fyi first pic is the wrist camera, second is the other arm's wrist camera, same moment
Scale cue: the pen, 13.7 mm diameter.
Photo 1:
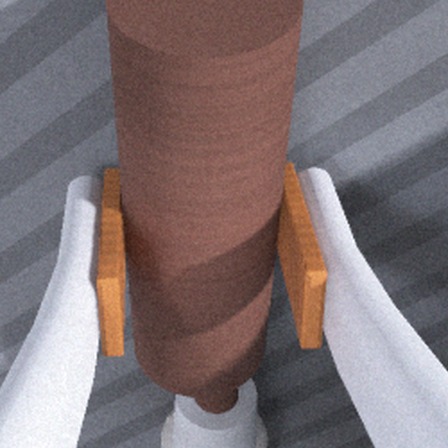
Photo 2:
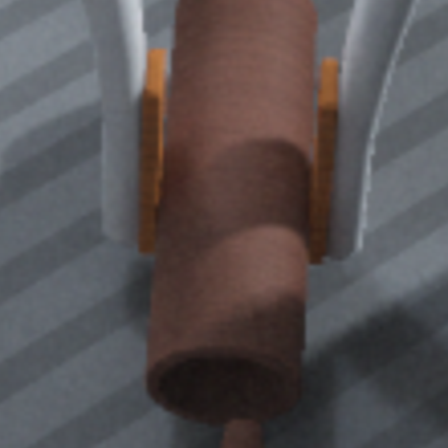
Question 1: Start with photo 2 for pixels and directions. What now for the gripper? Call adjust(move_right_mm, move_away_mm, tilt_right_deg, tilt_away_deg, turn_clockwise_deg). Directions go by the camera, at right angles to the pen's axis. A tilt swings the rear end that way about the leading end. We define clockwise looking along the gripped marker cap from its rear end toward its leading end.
adjust(2.7, -0.1, 0, 0, 0)
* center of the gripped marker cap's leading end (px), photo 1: [199, 342]
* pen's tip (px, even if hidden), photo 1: [217, 362]
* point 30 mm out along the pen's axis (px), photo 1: [223, 221]
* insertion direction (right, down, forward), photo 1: [0.01, 0.65, 0.76]
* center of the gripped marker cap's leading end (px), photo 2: [223, 388]
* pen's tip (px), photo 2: [244, 427]
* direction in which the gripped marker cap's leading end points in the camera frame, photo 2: [-0.07, 0.88, -0.47]
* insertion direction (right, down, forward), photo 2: [-0.07, 0.88, -0.47]
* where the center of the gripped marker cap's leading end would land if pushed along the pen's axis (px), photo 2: [220, 426]
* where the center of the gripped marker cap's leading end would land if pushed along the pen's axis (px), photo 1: [199, 362]
